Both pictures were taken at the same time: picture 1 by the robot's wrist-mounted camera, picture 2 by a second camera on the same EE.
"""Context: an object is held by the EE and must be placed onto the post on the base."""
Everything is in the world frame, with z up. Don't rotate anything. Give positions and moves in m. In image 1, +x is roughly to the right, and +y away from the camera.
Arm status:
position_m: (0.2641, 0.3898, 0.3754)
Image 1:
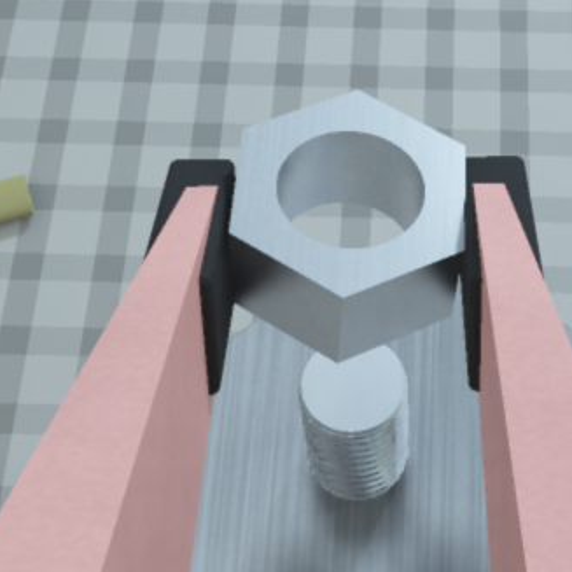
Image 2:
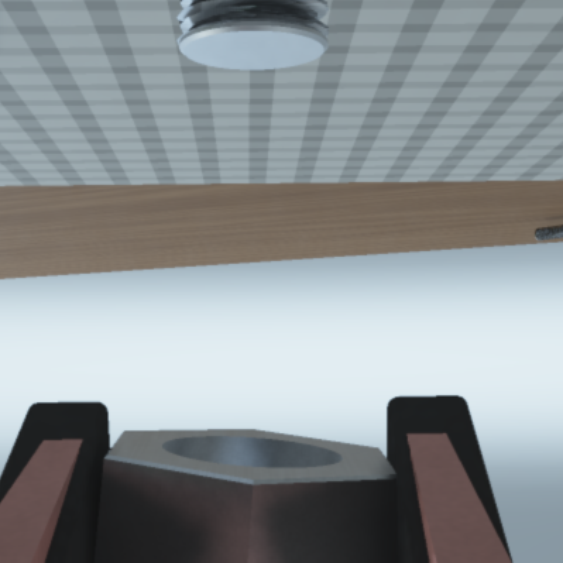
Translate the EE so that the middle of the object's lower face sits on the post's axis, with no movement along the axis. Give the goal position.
(0.2638, 0.3910, 0.3754)
